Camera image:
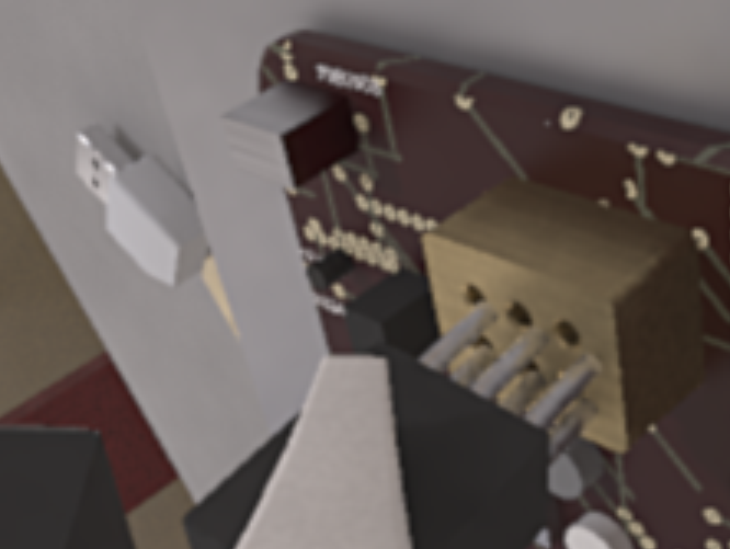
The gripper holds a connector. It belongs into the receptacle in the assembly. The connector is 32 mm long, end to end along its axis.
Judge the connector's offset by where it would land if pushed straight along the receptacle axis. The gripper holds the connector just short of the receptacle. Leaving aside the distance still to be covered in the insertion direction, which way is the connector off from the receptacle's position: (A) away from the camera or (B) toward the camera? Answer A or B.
B

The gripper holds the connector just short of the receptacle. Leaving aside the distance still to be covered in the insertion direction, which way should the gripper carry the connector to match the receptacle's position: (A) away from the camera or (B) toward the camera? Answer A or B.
A

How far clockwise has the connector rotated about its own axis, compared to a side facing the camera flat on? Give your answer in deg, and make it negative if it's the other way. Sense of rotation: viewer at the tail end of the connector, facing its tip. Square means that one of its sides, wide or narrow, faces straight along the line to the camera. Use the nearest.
-29

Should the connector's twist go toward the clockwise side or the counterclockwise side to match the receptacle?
counterclockwise

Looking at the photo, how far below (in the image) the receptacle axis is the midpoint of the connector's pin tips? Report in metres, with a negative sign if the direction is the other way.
0.0019

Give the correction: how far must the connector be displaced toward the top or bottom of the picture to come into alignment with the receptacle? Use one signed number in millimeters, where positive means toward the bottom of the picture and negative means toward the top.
-1.9 mm
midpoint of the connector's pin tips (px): (538,359)
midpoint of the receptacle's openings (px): (522,341)
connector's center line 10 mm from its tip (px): (463,434)
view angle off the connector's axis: 55 deg
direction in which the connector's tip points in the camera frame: [0.62, -0.62, 0.49]

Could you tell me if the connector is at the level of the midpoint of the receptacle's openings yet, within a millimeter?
yes
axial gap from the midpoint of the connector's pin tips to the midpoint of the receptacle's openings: 0.0008 m
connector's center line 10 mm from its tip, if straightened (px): (454,424)
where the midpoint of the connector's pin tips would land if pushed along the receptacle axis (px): (544,354)
